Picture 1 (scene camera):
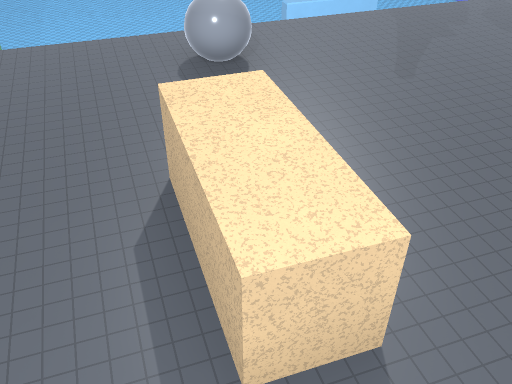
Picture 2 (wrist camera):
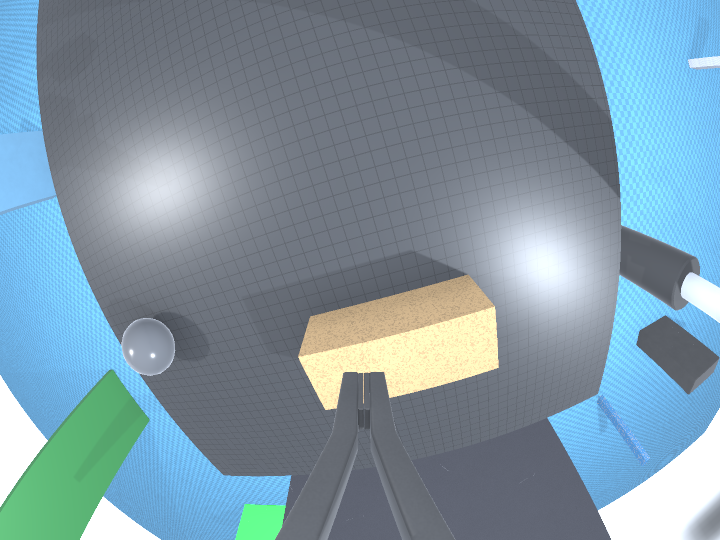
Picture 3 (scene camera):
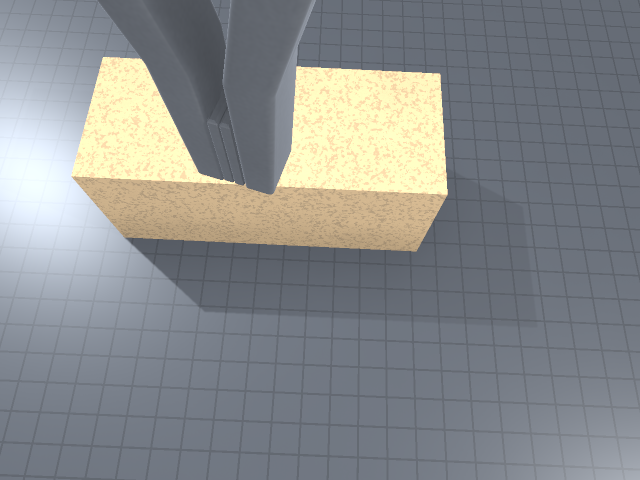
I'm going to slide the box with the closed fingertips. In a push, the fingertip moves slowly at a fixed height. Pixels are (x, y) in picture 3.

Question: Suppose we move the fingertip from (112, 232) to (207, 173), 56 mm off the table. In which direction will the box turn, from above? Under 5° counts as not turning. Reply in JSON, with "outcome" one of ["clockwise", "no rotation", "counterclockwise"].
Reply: {"outcome": "clockwise"}
